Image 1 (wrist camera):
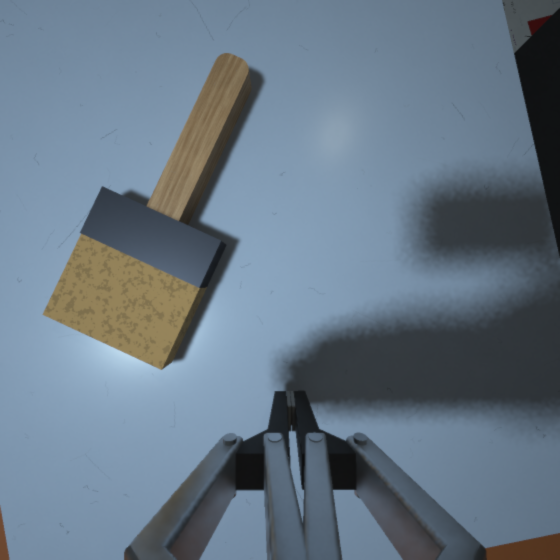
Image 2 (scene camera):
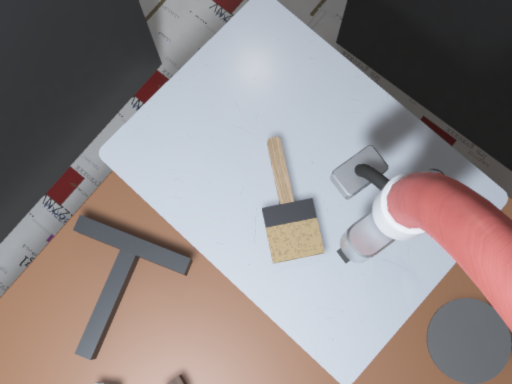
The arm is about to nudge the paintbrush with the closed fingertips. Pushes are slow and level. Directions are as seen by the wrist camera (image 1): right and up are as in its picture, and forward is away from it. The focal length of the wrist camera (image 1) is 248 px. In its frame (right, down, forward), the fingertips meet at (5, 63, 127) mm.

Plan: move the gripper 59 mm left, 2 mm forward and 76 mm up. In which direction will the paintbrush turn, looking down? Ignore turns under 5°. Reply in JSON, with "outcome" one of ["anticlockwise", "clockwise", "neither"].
{"outcome": "neither"}
